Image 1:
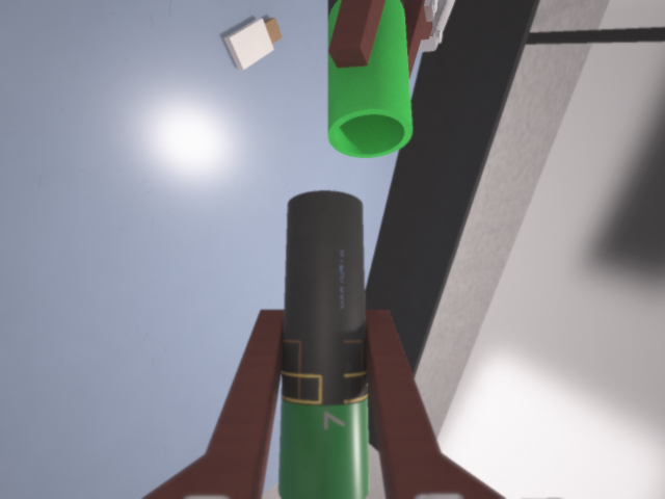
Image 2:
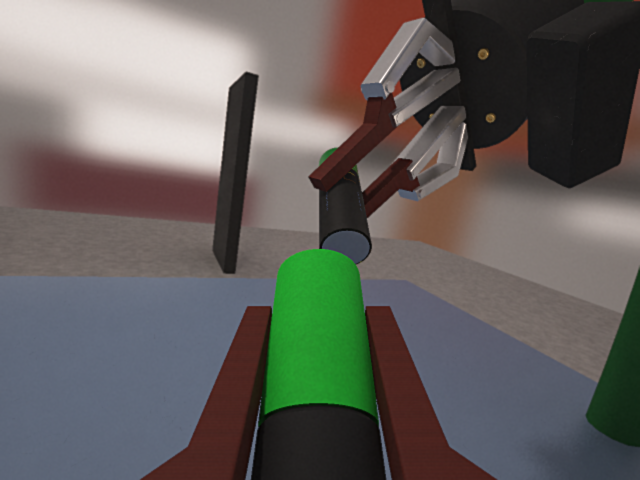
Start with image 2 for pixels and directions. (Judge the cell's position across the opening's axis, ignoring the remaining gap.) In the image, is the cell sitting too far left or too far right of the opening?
Right

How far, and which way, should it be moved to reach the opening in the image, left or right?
10 mm left

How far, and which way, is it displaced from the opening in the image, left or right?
10 mm right

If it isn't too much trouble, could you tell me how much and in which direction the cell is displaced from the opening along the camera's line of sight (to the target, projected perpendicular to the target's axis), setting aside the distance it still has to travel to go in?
11 mm away from the camera

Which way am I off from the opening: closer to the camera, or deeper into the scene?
Deeper into the scene.

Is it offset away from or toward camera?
Away
